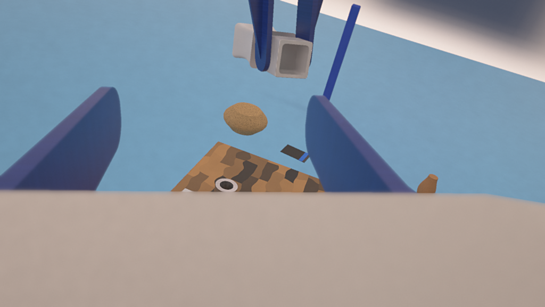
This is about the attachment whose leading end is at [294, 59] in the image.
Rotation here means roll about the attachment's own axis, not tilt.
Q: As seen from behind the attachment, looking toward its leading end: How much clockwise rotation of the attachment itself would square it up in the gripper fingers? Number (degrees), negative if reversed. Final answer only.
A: 5

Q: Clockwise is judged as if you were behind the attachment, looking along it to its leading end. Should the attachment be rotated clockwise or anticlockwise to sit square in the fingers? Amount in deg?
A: Clockwise, 5°
